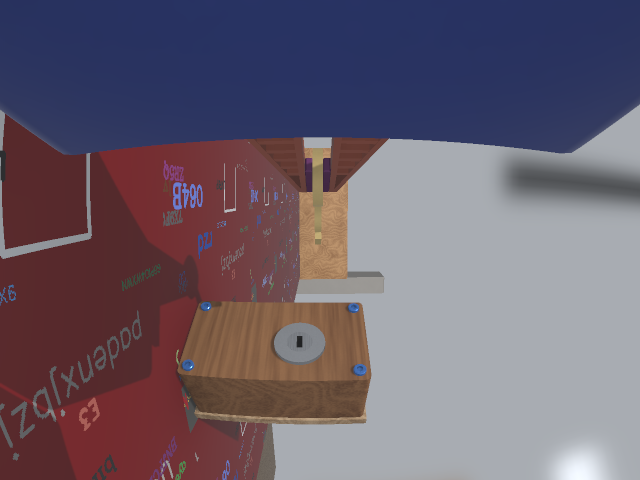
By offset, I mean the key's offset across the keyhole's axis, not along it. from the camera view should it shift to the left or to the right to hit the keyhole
to the left
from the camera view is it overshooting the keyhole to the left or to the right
to the right
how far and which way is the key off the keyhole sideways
10.1 mm right
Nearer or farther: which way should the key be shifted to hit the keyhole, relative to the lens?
Nearer
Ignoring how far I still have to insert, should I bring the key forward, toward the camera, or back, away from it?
I should bring it forward.
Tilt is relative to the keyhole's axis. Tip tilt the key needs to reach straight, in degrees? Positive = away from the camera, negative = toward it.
-4°
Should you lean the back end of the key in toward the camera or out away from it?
away
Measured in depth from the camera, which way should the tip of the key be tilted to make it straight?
Toward the camera
